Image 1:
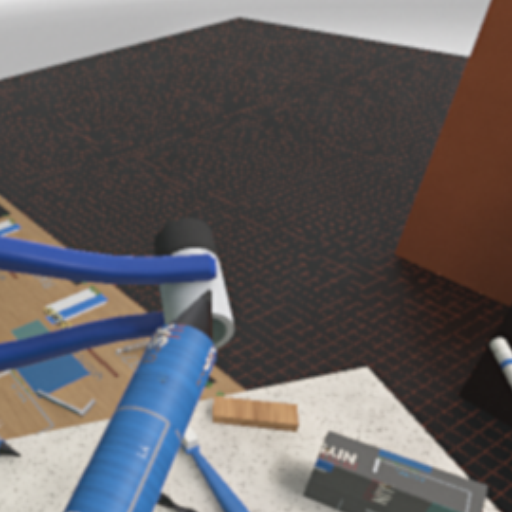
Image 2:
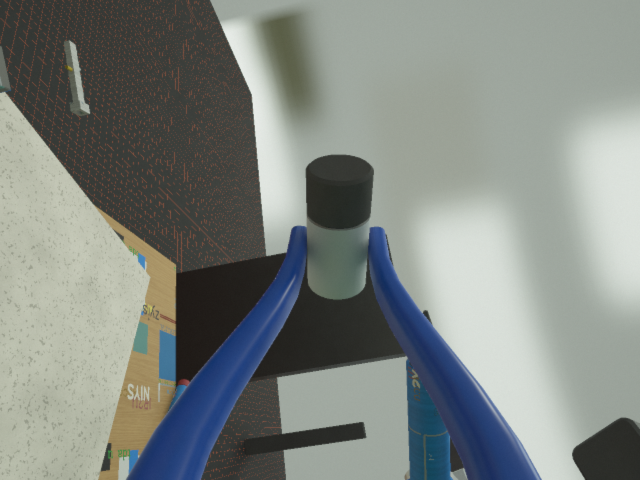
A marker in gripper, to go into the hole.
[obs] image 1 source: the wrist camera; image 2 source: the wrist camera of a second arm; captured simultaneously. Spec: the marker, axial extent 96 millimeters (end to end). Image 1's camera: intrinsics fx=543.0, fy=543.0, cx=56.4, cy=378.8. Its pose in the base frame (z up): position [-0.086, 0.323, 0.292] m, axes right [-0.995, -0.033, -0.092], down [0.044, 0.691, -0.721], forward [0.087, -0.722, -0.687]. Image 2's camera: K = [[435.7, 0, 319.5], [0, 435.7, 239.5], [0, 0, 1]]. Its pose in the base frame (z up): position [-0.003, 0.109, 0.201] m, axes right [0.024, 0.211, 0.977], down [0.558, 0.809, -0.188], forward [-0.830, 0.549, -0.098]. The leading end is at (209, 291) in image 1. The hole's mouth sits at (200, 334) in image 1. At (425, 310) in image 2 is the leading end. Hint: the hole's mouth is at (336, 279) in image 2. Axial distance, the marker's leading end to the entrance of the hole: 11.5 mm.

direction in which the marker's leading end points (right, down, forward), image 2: [-0.06, -0.99, -0.15]
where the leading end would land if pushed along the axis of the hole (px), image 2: (430, 284)
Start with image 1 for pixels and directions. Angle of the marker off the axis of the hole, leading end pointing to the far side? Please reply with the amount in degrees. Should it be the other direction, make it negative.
10
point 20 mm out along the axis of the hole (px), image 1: (211, 392)
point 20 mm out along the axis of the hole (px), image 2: (335, 323)
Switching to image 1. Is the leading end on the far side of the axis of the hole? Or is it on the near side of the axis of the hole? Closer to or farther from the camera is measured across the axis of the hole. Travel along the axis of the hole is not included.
near side
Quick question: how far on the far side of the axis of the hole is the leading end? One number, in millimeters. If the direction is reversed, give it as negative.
-30.0
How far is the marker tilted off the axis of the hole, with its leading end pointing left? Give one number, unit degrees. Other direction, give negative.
-25
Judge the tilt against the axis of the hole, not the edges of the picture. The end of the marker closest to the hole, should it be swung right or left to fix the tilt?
It should be swung left.
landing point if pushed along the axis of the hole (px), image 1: (202, 257)
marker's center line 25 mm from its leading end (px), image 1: (173, 370)
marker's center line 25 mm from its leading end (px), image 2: (427, 380)
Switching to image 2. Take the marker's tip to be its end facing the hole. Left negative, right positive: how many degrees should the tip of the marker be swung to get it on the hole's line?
8°
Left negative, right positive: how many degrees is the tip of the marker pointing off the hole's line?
-8°
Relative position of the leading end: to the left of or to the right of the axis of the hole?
right
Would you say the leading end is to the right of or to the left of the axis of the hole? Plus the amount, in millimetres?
30.2 mm right
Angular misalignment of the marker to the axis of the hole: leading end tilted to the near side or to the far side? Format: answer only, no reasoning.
far side
